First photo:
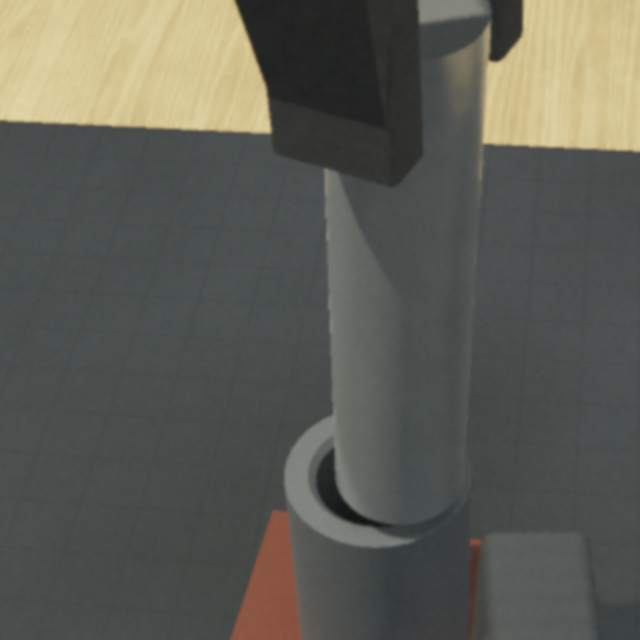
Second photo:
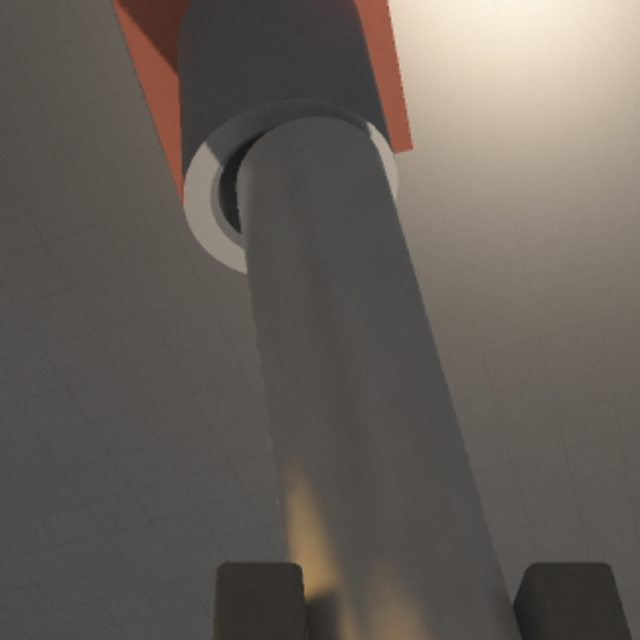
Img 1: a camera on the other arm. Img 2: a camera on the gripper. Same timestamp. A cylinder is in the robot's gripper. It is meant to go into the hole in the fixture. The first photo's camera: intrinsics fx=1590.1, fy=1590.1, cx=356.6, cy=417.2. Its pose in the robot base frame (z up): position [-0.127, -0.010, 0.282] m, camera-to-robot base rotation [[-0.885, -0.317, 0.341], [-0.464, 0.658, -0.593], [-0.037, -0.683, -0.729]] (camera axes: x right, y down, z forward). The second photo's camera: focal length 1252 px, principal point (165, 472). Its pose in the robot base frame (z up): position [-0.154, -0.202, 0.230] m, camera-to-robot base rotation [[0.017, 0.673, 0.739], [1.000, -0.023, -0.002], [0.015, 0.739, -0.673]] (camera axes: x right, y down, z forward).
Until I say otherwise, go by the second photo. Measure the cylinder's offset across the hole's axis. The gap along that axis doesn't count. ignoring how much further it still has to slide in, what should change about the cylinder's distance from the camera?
make it farther
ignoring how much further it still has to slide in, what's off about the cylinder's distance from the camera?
it's too close
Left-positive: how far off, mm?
-3 mm
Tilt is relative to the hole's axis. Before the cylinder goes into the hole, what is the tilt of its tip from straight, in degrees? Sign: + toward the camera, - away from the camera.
-2°
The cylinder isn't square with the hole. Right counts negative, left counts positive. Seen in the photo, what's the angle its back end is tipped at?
-2°
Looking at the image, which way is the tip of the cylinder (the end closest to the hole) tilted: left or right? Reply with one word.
left
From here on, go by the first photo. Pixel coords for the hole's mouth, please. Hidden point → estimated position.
(378, 473)
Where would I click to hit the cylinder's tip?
(399, 473)
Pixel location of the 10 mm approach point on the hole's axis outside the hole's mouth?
(376, 437)
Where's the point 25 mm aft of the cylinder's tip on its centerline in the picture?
(400, 380)
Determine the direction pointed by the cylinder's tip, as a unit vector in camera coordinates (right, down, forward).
[0.01, 0.66, 0.75]
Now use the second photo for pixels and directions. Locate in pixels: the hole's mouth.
(290, 194)
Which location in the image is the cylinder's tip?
(309, 183)
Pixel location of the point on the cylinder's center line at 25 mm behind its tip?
(330, 278)
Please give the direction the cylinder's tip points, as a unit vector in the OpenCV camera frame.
[-0.03, -0.71, 0.70]
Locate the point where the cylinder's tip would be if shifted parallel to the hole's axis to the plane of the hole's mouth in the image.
(306, 164)
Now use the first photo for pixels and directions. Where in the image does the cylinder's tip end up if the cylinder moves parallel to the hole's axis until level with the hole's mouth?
(400, 492)
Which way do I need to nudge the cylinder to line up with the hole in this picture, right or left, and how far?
Left, 4 mm
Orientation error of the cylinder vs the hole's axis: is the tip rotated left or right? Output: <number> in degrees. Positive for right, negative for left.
-1
